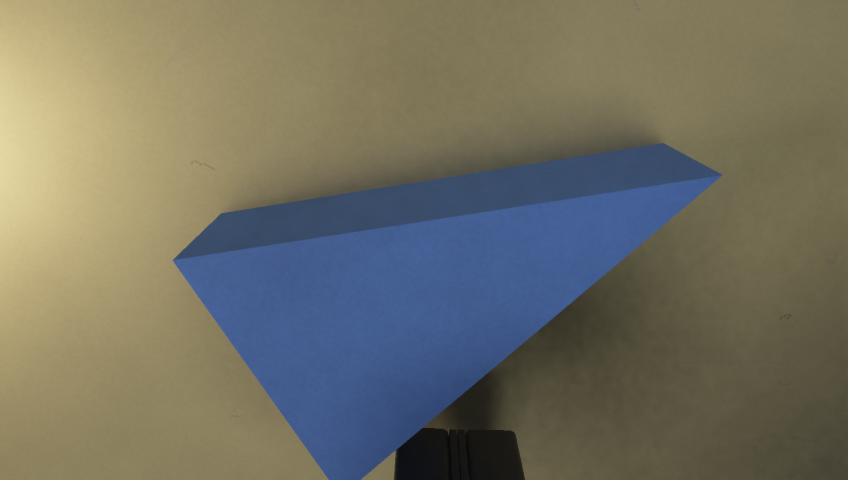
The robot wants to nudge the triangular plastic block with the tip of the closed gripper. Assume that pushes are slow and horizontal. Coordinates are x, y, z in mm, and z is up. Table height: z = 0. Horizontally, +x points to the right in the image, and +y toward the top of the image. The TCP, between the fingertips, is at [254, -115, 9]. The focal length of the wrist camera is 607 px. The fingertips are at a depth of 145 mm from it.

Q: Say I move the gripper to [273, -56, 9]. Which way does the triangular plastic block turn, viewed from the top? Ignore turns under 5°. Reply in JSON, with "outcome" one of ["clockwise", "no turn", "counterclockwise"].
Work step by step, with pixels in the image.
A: The push goes from [454, 461] to [552, 227].
In the image, it goes mostly up.
The center of mass is at [405, 291]. Projected to the push's height, it's at [405, 282].
The push's line passes right of the center of mass.
Pushing up, right of the center of mass, turns it counterclockwise.
Answer: {"outcome": "counterclockwise"}

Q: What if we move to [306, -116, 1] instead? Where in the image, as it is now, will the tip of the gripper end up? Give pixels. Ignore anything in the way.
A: [657, 444]
